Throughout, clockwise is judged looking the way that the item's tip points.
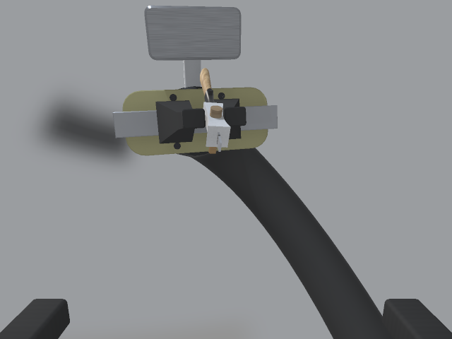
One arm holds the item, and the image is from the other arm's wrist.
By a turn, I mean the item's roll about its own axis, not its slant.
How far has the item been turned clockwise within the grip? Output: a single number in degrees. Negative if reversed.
-5
